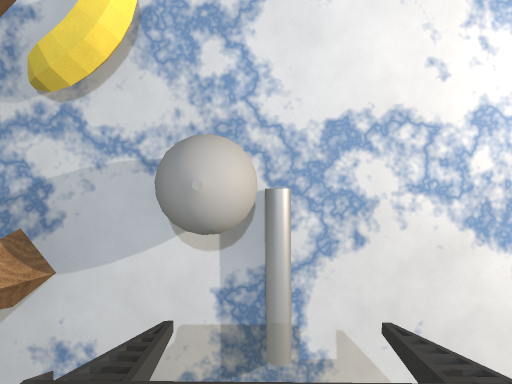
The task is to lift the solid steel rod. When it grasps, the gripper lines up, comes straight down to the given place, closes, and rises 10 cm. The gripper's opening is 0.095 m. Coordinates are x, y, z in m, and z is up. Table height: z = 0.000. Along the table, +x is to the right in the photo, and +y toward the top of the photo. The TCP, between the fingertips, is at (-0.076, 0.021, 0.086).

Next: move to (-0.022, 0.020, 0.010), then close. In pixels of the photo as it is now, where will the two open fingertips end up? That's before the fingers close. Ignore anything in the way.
(278, 275) and (411, 276)

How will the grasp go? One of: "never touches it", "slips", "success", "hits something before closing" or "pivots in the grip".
hits something before closing

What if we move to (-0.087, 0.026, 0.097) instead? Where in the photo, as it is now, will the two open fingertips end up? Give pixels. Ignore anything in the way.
(138, 327) and (365, 329)
